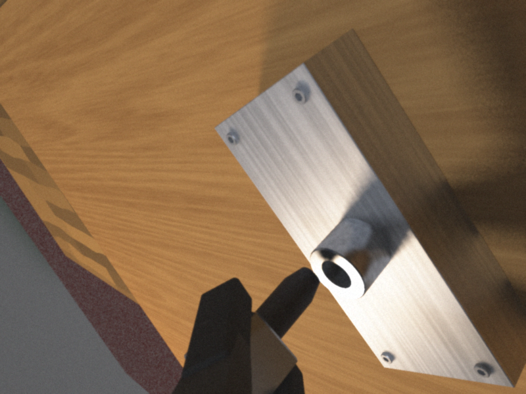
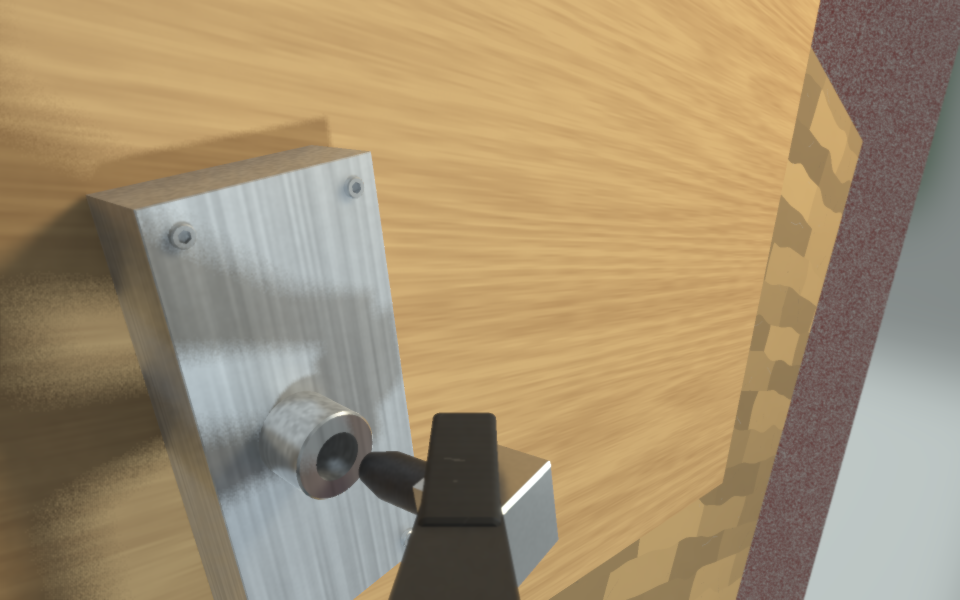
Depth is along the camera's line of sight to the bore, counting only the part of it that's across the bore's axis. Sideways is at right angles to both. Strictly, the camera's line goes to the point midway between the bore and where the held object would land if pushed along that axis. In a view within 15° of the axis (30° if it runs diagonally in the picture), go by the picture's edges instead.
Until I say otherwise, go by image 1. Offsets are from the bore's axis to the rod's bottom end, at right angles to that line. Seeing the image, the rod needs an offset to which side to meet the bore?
The right
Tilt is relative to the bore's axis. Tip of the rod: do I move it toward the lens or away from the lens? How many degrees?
Away from the lens, 6.1°
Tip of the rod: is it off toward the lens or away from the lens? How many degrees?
Toward the lens, 6.1°
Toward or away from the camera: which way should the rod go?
Toward the camera
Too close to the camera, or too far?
Too far.
